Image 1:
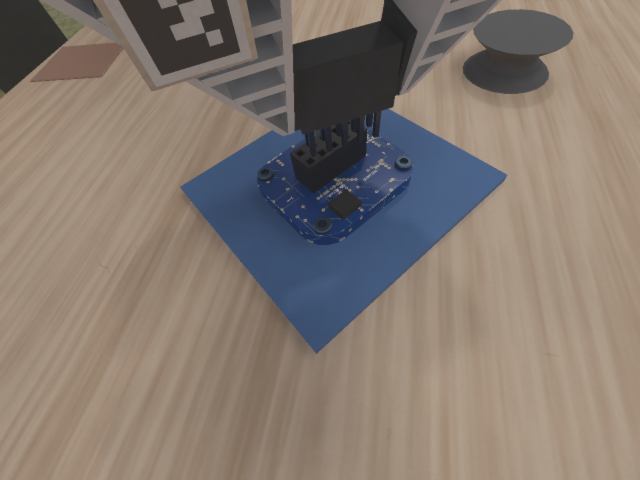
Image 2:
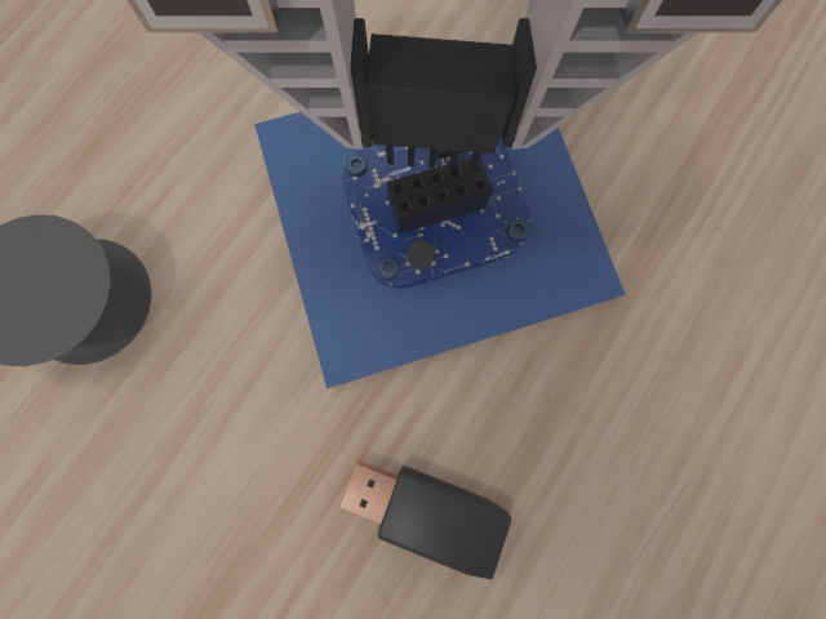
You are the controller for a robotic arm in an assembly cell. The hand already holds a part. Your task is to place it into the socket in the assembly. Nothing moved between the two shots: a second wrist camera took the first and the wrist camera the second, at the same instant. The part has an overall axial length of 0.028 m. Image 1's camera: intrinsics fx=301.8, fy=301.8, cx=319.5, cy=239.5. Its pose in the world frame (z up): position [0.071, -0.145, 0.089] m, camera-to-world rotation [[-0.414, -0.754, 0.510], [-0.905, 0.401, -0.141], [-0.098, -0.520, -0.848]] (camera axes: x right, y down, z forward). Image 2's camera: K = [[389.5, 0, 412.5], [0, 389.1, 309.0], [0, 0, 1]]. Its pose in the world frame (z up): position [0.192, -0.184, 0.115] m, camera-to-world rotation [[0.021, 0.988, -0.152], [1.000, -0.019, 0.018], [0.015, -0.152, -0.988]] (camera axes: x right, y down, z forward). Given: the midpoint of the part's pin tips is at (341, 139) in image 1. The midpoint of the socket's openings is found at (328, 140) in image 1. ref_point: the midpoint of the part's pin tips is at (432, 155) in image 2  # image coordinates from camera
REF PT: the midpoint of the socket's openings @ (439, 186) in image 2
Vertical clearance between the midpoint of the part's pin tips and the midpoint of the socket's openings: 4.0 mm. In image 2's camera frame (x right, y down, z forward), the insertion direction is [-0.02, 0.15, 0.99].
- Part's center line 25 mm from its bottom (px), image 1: (340, 58)
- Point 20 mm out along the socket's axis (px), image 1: (323, 82)
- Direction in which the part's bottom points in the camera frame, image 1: [0.08, 0.49, 0.87]
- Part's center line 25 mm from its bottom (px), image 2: (440, 78)
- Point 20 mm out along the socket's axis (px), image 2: (447, 140)
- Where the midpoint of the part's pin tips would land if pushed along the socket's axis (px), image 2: (431, 164)
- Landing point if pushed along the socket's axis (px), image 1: (342, 149)
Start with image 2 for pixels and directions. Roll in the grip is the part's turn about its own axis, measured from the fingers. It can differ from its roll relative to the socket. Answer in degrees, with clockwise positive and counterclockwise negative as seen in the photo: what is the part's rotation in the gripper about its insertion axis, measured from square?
+5°
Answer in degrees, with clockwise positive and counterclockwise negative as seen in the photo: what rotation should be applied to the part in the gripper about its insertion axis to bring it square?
-5°
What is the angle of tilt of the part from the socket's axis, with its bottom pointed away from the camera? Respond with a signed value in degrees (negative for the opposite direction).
-2
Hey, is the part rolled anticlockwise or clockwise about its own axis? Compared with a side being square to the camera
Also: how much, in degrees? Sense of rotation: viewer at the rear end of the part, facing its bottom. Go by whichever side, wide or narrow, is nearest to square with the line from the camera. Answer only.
Anticlockwise, 1 degree
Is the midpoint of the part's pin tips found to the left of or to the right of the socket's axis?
Left
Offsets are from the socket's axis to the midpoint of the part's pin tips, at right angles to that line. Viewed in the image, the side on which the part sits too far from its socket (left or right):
Left
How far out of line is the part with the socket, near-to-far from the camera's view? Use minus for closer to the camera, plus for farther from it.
+5.6 mm
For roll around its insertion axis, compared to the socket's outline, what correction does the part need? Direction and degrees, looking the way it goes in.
Counterclockwise 22°
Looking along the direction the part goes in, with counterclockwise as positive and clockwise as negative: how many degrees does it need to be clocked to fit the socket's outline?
22°
